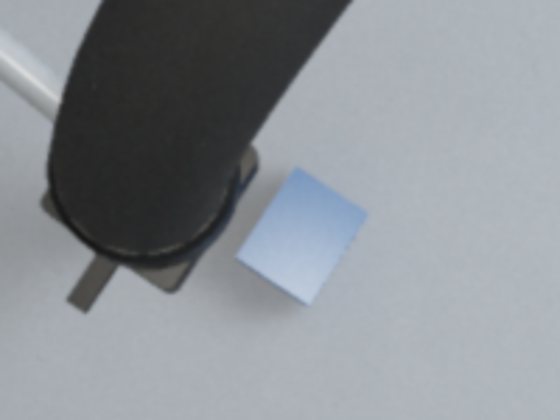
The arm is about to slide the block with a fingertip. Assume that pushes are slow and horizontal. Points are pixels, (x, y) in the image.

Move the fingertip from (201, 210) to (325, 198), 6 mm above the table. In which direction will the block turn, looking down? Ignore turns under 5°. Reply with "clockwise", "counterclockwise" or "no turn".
clockwise
